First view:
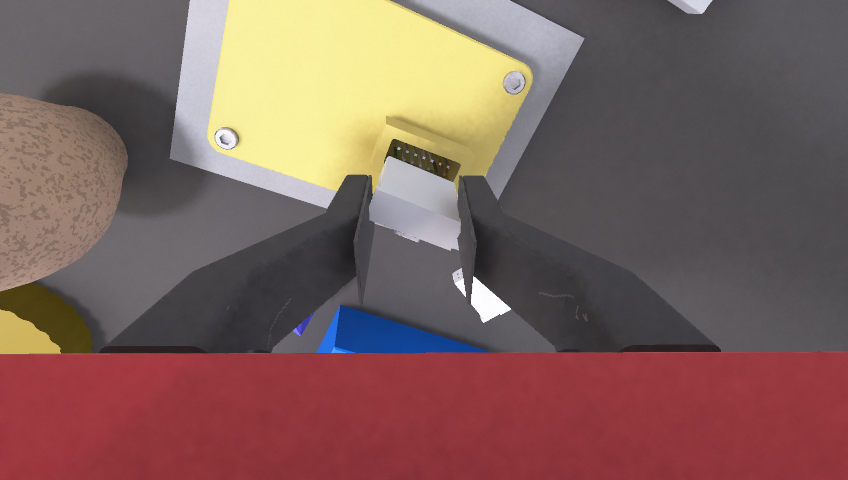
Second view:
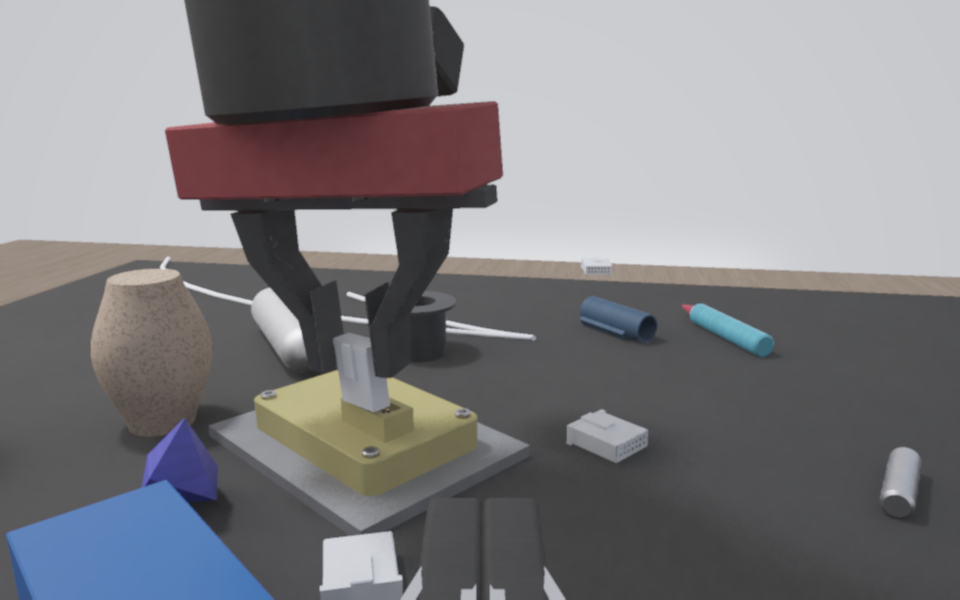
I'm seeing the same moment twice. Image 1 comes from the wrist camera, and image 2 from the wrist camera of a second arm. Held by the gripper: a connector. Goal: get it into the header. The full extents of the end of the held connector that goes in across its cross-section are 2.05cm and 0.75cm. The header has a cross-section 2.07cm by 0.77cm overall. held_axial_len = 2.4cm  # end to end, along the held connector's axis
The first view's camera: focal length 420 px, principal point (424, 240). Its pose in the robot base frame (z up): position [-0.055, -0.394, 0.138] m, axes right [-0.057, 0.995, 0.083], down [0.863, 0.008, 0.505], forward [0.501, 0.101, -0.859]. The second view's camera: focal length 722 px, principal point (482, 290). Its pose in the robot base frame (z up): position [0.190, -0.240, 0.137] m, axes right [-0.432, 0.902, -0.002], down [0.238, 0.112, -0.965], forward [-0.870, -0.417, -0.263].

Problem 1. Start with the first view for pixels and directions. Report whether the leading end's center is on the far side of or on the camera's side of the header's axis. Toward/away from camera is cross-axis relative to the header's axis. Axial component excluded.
far side
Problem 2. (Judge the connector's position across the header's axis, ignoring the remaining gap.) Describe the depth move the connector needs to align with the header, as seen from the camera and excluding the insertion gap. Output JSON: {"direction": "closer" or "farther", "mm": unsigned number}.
{"direction": "closer", "mm": 4.1}
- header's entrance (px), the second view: (376, 402)
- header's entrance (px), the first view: (422, 163)
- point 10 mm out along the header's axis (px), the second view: (375, 377)
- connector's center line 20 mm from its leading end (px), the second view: (358, 351)
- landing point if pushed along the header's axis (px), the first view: (416, 178)
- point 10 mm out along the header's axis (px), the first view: (425, 177)
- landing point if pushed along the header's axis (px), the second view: (366, 406)
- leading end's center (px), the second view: (365, 403)
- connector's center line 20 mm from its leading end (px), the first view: (415, 213)
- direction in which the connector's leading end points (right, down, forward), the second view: [0.09, 0.97, 0.23]
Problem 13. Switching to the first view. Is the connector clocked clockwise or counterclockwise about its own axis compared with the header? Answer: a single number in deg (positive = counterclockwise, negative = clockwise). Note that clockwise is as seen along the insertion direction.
-1
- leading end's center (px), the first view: (417, 180)
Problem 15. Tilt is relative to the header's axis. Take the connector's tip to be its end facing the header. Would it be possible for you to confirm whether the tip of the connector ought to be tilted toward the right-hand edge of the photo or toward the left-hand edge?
It ought to be tilted toward the left-hand edge.
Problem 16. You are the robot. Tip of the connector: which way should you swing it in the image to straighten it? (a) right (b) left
b
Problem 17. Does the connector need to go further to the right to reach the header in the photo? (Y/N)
Y
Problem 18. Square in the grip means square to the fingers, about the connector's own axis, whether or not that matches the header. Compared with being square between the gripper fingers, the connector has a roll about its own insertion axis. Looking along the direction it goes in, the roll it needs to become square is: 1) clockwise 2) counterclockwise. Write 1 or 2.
2
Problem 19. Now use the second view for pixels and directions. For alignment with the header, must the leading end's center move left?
no
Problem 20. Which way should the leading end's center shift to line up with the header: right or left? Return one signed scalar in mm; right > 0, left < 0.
3.7
